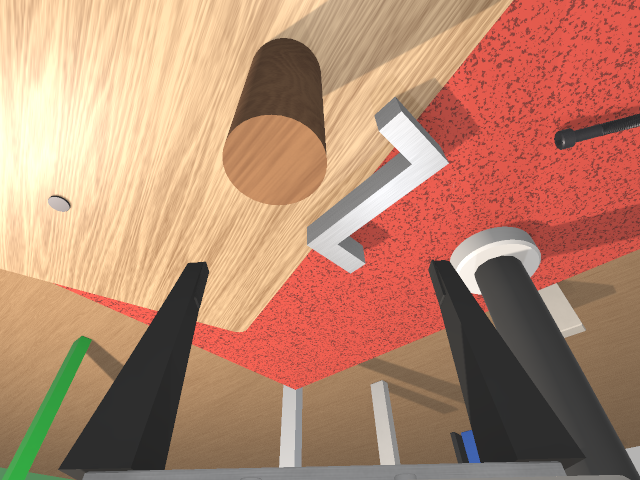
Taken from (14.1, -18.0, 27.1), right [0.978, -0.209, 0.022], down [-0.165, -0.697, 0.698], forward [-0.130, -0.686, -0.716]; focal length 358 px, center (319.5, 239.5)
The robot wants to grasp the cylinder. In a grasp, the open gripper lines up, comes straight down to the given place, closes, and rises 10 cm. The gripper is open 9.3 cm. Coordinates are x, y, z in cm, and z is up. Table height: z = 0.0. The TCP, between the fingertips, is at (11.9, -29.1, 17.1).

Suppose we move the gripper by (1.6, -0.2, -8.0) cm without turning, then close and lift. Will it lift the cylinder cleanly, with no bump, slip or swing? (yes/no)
no

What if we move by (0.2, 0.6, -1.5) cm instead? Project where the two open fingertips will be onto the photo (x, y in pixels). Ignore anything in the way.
(214, 230) and (427, 229)

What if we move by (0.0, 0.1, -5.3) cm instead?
(227, 189) and (405, 189)

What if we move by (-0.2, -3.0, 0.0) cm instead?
(230, 308) and (425, 305)

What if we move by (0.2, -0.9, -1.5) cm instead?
(227, 254) and (427, 253)

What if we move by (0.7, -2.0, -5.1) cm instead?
(252, 218) and (420, 218)

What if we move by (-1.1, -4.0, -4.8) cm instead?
(235, 252) and (391, 251)

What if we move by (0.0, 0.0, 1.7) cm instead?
(198, 299) and (440, 297)

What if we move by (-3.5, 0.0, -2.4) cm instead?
(148, 240) and (343, 239)
